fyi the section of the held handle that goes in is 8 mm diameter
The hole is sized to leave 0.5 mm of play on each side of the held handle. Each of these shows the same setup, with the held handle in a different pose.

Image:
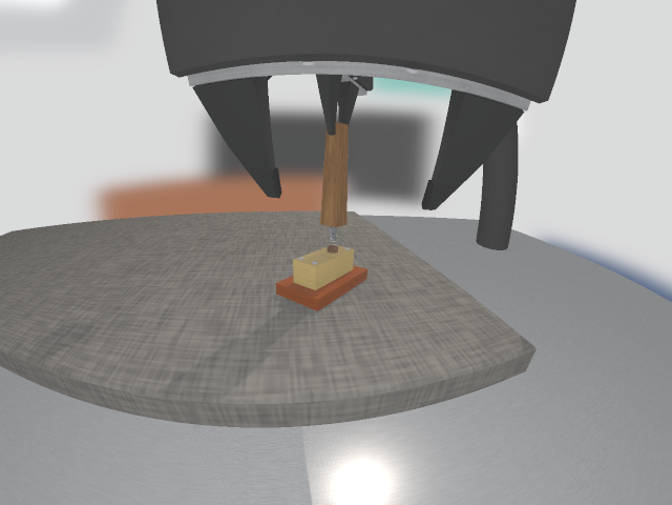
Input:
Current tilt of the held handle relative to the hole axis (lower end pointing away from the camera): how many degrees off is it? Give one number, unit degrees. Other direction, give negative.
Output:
0
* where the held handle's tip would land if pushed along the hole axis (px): (332, 246)

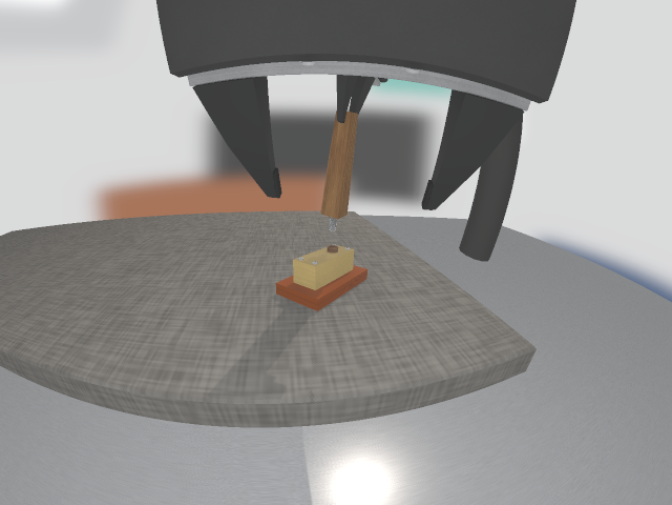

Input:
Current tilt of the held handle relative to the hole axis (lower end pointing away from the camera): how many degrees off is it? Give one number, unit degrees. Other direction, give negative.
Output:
10
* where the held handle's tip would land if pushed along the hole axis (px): (331, 246)

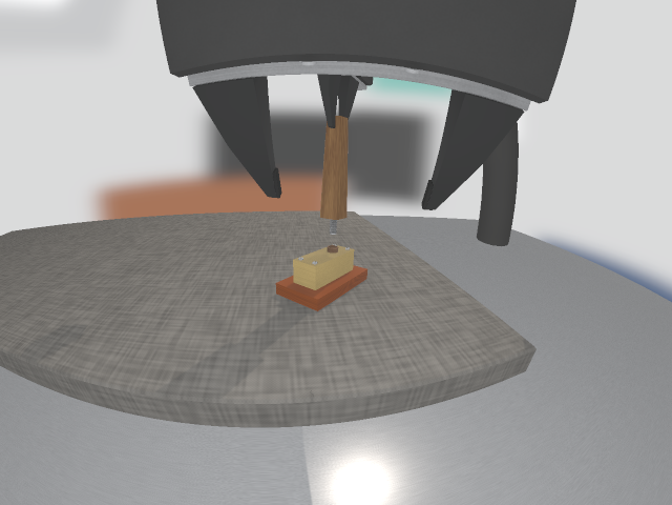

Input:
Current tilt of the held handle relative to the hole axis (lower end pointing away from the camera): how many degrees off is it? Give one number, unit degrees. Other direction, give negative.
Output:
0
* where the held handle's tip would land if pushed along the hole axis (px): (332, 246)

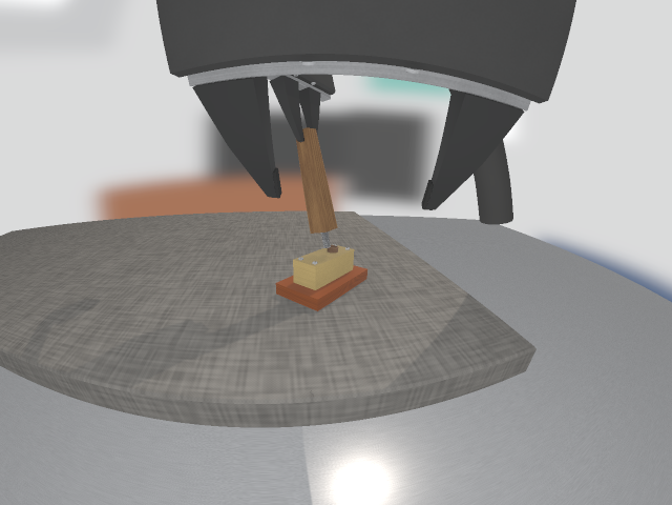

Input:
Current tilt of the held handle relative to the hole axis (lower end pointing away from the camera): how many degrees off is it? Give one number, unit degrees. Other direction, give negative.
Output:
-5
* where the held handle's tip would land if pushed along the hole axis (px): (327, 249)
